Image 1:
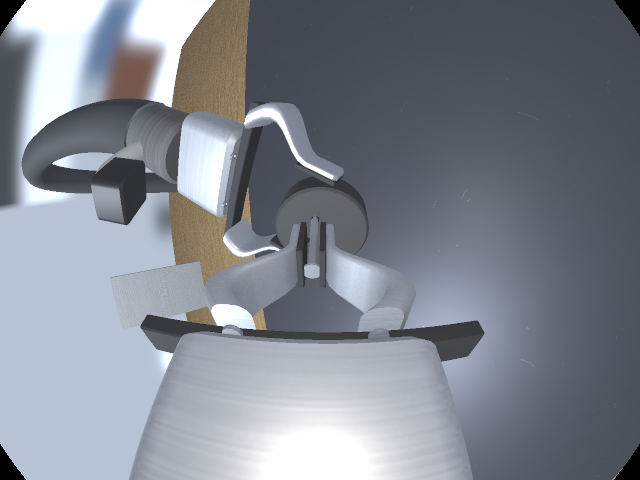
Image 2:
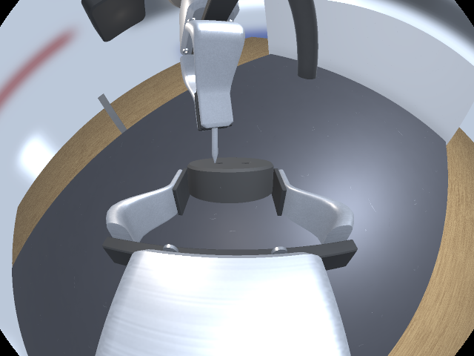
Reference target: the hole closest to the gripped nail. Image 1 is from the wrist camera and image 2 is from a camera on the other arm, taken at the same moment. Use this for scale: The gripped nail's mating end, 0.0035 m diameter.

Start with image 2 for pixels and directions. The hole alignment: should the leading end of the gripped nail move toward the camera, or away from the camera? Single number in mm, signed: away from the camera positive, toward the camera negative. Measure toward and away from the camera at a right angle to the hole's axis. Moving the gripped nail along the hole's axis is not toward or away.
0.8

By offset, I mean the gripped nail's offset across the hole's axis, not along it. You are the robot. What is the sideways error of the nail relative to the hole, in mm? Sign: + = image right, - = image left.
-2.4 mm

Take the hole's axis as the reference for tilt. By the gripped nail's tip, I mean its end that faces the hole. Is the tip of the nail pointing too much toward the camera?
Yes

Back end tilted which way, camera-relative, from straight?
Away from the camera.
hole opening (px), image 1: (315, 219)
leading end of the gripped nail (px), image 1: (315, 215)
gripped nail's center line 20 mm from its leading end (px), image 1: (313, 239)
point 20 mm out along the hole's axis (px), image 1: (311, 242)
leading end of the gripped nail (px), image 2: (215, 163)
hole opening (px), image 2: (219, 163)
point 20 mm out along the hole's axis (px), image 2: (218, 128)
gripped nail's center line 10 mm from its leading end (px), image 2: (214, 145)
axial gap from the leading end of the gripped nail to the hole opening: 0.2 mm
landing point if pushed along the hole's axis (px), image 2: (215, 163)
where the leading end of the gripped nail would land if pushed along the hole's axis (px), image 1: (315, 215)
